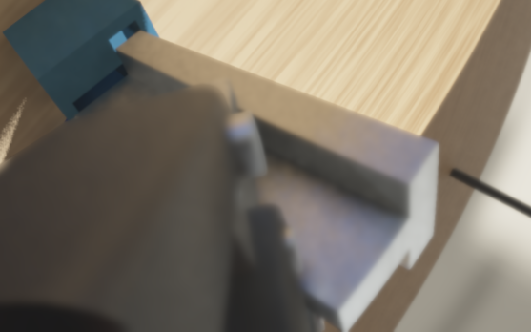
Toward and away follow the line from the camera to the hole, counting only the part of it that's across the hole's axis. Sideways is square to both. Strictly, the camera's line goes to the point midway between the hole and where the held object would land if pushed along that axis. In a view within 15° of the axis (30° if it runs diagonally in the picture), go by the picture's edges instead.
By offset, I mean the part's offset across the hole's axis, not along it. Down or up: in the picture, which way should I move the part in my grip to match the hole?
up
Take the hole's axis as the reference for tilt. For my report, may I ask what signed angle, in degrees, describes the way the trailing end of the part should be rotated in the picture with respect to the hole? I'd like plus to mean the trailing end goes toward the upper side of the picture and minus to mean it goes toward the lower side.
-5°
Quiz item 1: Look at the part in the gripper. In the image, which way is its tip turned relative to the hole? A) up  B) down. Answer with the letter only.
B
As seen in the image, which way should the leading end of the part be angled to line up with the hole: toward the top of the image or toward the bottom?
top
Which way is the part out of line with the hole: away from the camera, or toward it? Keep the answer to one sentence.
It is out of line toward the camera.
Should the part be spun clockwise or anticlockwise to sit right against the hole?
anticlockwise
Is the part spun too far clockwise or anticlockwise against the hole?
clockwise
